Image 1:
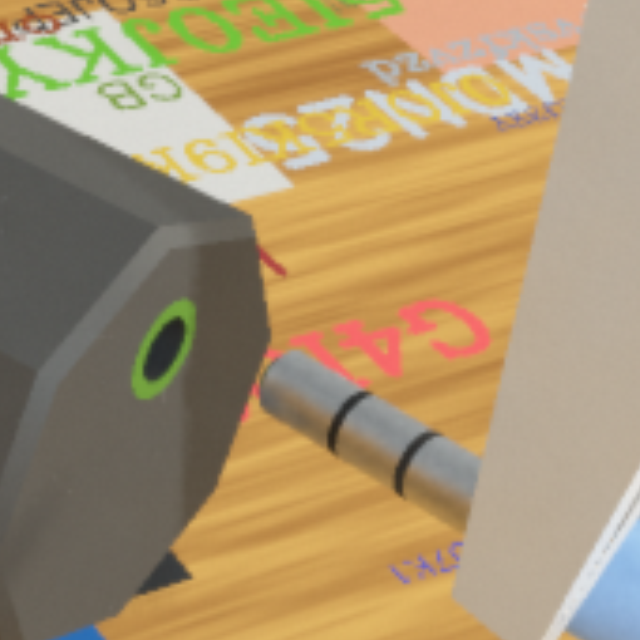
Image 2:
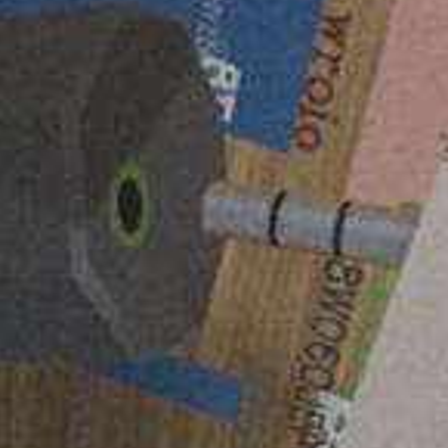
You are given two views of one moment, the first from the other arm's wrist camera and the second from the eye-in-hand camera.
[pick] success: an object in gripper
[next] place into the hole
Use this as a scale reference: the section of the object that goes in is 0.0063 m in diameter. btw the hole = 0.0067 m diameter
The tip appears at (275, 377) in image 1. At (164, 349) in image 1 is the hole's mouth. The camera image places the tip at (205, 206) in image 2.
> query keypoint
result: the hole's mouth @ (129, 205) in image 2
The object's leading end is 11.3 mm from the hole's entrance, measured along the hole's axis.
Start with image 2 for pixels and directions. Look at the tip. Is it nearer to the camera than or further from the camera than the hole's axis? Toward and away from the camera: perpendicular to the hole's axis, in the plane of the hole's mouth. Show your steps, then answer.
Image 2: tip at (205, 206), hole at (129, 205)
Image 1: tip at (275, 377), hole at (164, 349)
Let g be the gap along the axis, d the offset away from image 2's camera, and s the offset downward in image 2
s ≈ 0.5 mm
In image 2 it looks 8.7 mm out along the axis: 0.88 g + 0.48 d = 8.7
In image 1 it looks -2.5 mm across the axis (down is positive): 0.97 d + 0.25 s = -2.5
Solving: g = 11.4 mm, d = -2.7 mm
Final answer: Nearer
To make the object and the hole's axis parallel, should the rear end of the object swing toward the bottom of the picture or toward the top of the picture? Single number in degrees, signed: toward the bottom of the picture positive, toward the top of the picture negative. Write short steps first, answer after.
Tip at (205, 206)
20 mm back along its center line: (372, 234)
If it were straight, that would be at (373, 200)
The difference has a component of 33.9 px toward the bottom of the picture
At about 9.26 px/mm, that's 33.9 / 9.26 = 3.7 mm
Its rear end leans asin(3.7 / 20) = 11° that way, so its tip points toward the top of the picture
Final answer: -11
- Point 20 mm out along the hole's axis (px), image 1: (349, 446)
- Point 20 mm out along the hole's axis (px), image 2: (284, 199)
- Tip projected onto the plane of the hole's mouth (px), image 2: (119, 210)
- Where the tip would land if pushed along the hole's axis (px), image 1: (172, 323)
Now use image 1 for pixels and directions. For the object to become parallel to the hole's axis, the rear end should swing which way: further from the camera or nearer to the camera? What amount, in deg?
Further, 10°
